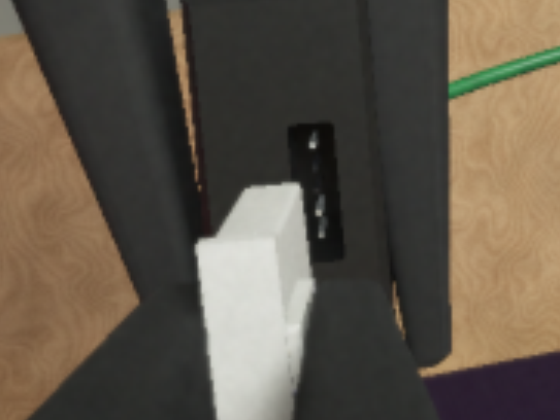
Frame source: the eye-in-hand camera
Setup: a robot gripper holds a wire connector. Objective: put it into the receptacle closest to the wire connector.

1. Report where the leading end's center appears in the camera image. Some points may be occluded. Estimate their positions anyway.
[282, 277]
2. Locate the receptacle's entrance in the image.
[316, 193]
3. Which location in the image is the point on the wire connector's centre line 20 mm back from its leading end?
[257, 346]
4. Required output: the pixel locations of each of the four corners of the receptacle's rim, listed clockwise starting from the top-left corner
[286, 125], [333, 121], [345, 260], [299, 264]
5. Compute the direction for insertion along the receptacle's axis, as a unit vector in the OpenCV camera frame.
[-0.01, -0.12, 0.99]
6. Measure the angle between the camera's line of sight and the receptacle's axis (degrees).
14 degrees
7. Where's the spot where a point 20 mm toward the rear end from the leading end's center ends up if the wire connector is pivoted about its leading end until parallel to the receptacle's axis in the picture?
[262, 352]
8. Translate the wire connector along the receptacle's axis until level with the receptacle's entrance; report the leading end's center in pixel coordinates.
[311, 170]
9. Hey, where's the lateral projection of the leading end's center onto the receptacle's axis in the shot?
[289, 308]
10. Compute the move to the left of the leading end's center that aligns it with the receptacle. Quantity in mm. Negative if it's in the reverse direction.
-0.6
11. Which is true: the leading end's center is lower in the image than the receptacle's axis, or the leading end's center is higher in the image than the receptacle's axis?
higher
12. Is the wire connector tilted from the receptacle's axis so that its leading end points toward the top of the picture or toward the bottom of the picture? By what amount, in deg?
down, 1 degree
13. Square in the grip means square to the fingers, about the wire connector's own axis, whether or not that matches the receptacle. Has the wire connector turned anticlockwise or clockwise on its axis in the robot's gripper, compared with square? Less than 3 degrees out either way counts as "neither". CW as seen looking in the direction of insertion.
anticlockwise
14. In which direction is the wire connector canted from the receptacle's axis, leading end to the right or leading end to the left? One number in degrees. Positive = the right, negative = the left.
1
